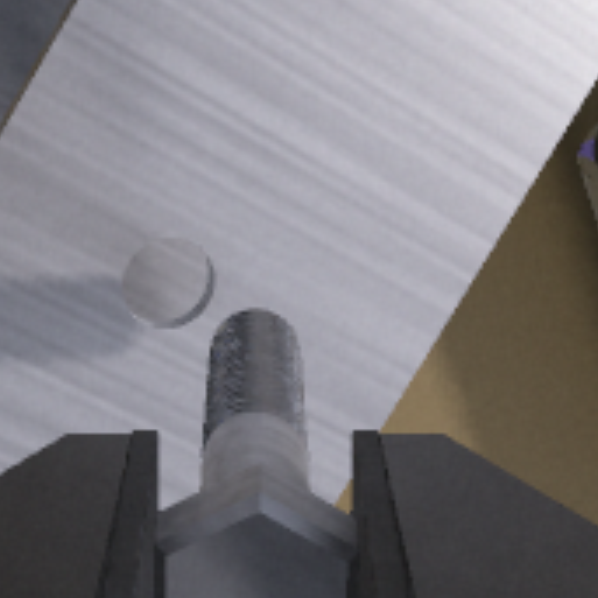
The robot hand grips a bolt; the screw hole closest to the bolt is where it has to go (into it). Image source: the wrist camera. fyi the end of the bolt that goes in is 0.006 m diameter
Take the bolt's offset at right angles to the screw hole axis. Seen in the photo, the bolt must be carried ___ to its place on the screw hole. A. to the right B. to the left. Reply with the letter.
B
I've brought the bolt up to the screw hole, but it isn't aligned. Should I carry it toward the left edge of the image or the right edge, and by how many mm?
The left edge, 3.6 mm
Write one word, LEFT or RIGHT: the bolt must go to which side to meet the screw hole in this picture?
LEFT
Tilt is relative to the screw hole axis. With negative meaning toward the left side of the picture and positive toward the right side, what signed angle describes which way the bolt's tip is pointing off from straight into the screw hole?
+18°
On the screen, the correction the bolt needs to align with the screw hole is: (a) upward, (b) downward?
(a) upward
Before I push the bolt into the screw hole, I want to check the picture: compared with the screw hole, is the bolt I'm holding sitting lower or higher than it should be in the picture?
lower
